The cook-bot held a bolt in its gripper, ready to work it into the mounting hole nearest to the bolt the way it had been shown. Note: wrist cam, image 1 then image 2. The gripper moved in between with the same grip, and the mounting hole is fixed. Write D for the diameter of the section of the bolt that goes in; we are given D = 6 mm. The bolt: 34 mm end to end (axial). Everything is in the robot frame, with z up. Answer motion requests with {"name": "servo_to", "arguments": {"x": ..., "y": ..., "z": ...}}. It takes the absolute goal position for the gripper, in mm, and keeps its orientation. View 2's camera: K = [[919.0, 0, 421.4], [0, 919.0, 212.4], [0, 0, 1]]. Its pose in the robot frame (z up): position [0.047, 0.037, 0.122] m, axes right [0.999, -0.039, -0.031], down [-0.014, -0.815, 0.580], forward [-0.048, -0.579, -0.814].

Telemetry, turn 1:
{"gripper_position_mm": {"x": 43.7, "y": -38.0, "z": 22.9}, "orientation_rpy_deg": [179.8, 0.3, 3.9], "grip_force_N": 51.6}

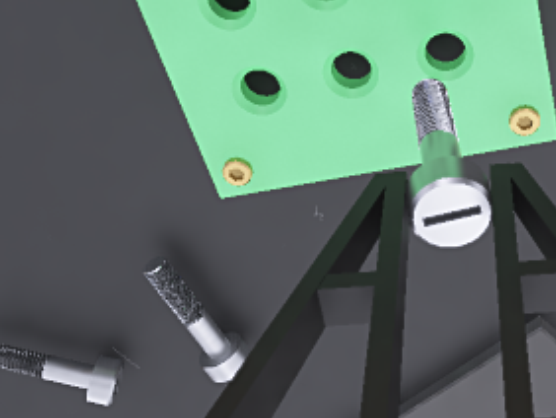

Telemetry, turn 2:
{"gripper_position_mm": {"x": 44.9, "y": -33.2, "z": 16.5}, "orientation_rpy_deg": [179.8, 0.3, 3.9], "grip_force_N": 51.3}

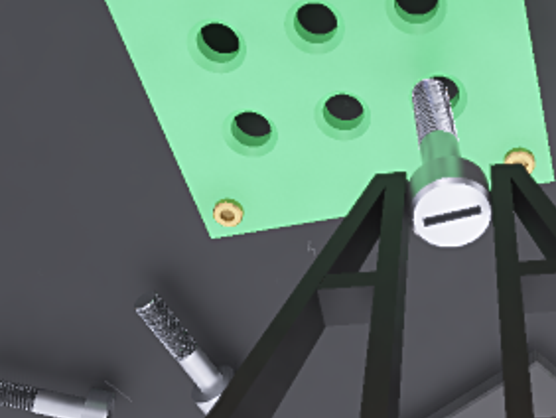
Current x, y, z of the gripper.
{"x": 44.9, "y": -33.2, "z": 16.5}
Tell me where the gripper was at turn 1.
{"x": 43.7, "y": -38.0, "z": 22.9}
